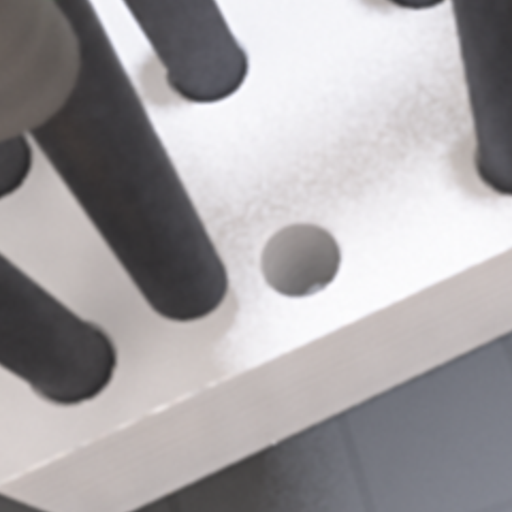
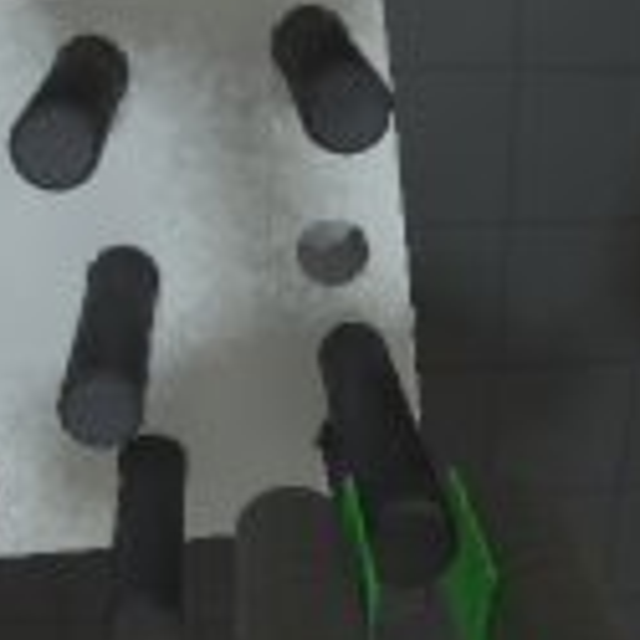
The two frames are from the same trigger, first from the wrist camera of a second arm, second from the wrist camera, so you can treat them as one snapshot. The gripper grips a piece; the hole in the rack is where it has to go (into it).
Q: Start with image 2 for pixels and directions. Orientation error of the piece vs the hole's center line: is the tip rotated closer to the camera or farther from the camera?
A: farther
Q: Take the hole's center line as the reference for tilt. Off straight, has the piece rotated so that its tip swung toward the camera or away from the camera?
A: Away from the camera
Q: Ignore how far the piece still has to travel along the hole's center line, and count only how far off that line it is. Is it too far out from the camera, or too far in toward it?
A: Too far out from the camera, 15.1 mm.
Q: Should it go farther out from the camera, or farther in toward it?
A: Farther in toward the camera, 15.1 mm.
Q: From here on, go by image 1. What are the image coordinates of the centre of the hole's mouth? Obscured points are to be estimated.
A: [299, 257]
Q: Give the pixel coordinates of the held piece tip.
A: [188, 287]
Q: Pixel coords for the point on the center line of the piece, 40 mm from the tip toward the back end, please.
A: [80, 107]
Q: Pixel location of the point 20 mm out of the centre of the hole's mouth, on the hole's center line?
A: [258, 190]
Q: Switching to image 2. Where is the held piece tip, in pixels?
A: [352, 352]
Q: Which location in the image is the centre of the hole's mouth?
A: [333, 254]
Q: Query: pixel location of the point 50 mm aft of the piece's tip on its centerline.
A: [388, 473]
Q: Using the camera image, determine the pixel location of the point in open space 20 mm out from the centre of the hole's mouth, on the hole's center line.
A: [347, 297]
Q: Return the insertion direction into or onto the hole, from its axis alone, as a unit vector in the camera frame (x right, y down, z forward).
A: [-0.02, -0.23, 0.97]
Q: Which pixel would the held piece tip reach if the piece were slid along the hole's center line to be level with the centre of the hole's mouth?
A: [347, 335]
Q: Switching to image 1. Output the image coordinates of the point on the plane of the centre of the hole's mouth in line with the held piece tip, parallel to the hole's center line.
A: [206, 307]
